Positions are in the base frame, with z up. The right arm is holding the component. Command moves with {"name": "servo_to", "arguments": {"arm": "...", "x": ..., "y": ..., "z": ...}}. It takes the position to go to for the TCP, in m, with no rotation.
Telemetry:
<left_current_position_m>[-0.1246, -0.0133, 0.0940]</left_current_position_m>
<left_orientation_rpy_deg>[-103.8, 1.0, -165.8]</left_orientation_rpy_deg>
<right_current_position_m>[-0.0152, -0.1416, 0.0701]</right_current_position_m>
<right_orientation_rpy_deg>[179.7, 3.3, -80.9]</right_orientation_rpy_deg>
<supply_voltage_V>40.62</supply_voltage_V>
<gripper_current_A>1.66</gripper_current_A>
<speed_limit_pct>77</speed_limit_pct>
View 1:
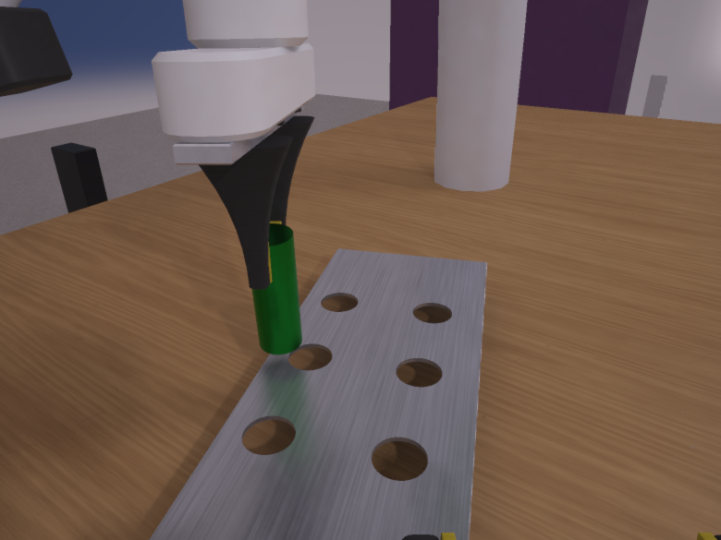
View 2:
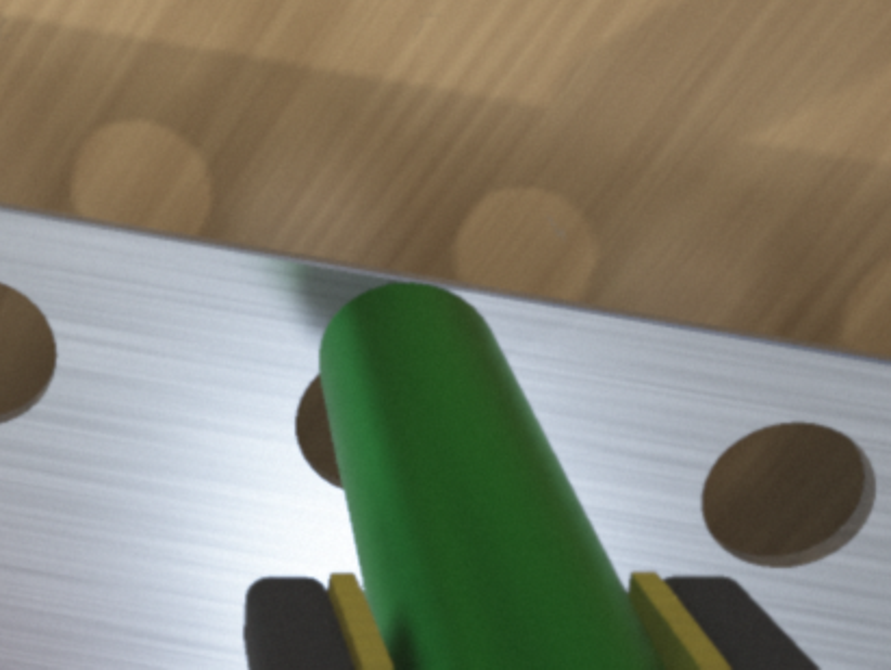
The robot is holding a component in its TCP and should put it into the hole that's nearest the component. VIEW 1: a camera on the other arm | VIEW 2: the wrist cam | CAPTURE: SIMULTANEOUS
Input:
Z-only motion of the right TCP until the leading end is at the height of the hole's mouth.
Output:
{"name": "servo_to", "arguments": {"arm": "right", "x": -0.0152, "y": -0.1416, "z": 0.0615}}

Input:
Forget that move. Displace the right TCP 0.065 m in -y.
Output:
{"name": "servo_to", "arguments": {"arm": "right", "x": -0.0152, "y": -0.2066, "z": 0.0701}}
